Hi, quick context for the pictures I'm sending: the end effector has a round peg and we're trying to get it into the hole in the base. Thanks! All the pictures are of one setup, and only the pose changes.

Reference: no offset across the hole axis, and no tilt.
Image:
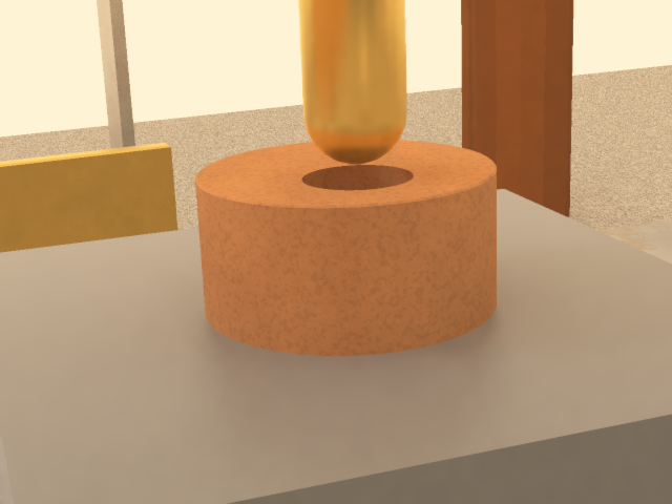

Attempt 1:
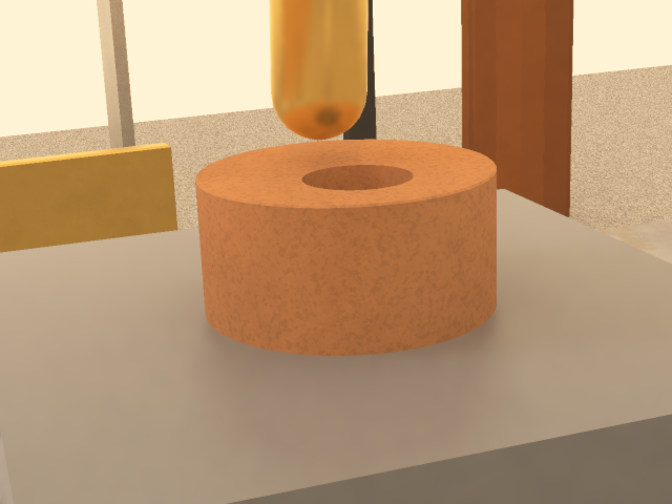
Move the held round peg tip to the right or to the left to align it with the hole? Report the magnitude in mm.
right, 8.6 mm

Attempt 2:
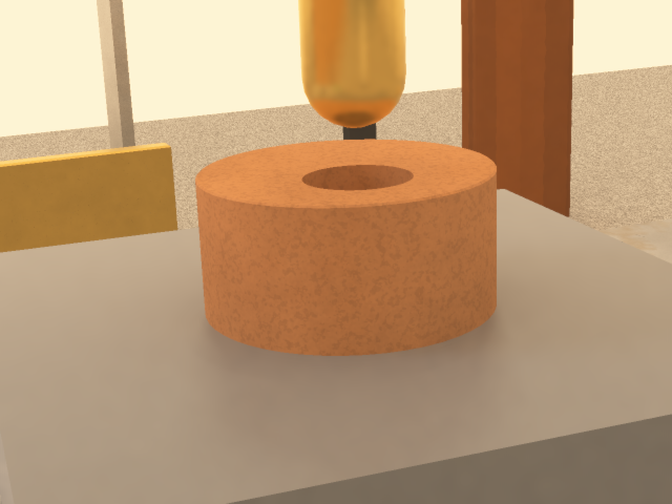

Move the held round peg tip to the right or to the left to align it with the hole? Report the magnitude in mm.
right, 0.1 mm
